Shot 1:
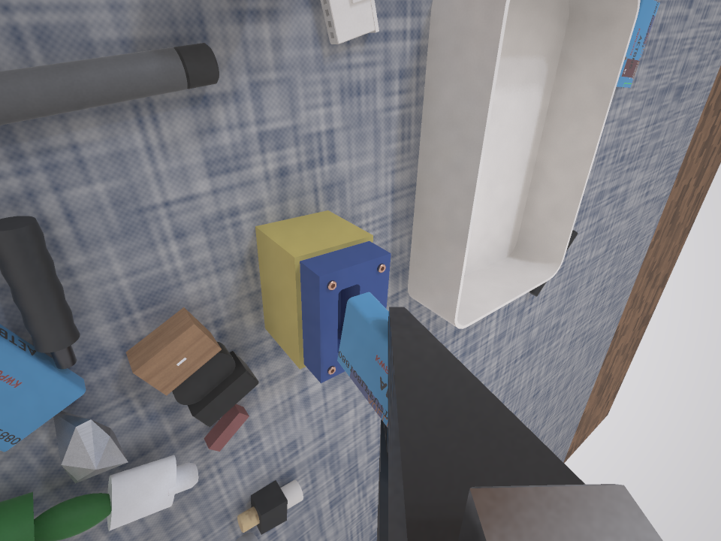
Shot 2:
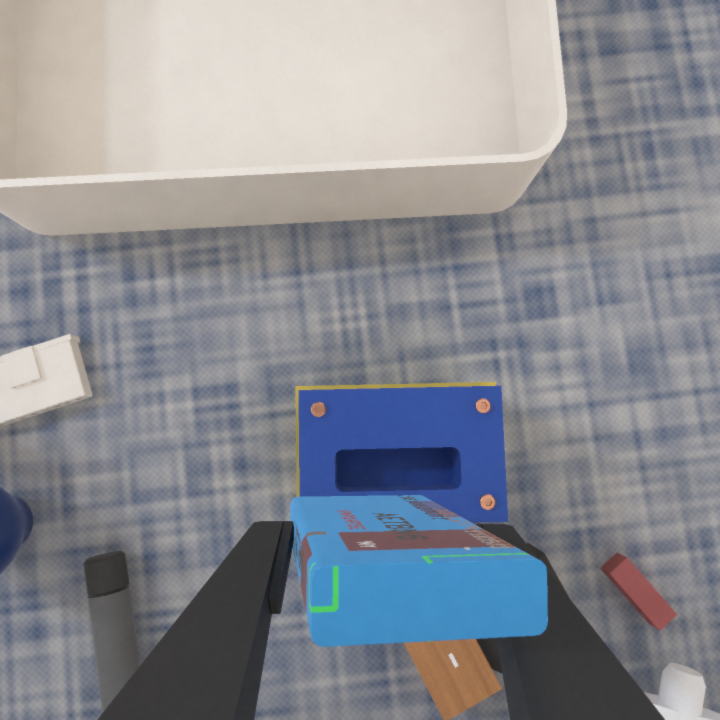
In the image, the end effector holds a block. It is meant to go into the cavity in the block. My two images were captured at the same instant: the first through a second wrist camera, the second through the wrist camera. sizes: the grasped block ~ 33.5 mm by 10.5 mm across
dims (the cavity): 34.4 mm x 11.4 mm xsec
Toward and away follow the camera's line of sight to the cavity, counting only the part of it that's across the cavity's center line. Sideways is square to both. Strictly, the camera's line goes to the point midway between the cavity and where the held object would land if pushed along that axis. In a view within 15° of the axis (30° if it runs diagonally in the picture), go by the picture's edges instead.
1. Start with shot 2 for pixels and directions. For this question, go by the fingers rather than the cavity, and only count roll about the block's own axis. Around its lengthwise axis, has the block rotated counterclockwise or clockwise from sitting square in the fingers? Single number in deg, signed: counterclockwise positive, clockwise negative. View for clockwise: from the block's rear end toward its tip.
0
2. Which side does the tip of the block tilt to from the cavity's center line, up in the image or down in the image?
Up
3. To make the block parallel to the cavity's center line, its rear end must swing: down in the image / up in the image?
Up
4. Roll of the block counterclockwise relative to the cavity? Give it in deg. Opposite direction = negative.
-2
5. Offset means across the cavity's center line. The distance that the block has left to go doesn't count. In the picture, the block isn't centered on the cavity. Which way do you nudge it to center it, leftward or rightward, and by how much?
Rightward, 10.6 mm
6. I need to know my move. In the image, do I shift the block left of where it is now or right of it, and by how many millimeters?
Right of it, 10.6 mm
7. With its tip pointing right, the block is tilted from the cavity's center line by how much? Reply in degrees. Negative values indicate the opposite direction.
-9
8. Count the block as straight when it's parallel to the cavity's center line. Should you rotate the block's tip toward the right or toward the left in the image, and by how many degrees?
Toward the right, 9°
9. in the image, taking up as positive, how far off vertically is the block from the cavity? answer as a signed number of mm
-10.5 mm
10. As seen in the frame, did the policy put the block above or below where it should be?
Below
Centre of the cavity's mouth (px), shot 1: [348, 320]
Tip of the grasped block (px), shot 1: [353, 328]
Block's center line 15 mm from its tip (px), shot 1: [376, 355]
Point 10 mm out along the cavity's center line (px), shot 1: [362, 331]
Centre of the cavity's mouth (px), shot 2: [398, 469]
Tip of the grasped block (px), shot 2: [359, 517]
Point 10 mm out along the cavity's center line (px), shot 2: [400, 471]
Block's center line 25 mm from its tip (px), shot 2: [379, 540]
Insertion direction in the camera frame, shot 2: [-0.01, 0.12, 0.99]
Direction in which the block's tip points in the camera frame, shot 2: [-0.16, 0.08, 0.98]
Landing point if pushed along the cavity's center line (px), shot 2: [359, 508]
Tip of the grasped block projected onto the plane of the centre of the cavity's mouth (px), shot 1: [329, 307]
